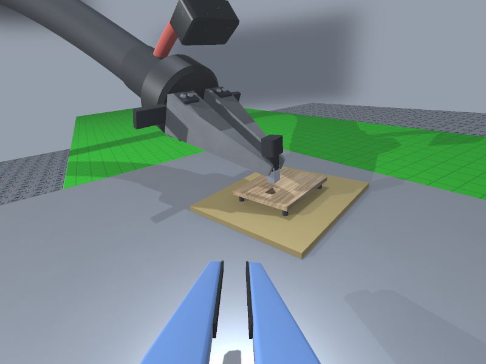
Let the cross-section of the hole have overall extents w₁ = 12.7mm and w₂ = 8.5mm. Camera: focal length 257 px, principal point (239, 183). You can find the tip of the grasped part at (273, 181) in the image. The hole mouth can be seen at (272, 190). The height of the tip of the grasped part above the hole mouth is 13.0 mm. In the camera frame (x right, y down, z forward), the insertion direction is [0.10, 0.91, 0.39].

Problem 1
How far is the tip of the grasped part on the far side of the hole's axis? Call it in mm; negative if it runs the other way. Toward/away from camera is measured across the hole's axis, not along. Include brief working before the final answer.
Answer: Leading end at (273, 181), hole at (272, 190)
Gap along the axis ≈ 13.0 mm
Pushed straight in, it lands at (274, 194)
Its miss has a component of 3.5 px to the near side
Scale that way ≈ 0.47 px/mm
Offset = 3.5 / 0.47 = 7.4 mm
Final answer: -7.4
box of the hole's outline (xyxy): [264, 187, 280, 194]
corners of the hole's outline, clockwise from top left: (264, 192), (272, 187), (280, 189), (272, 194)
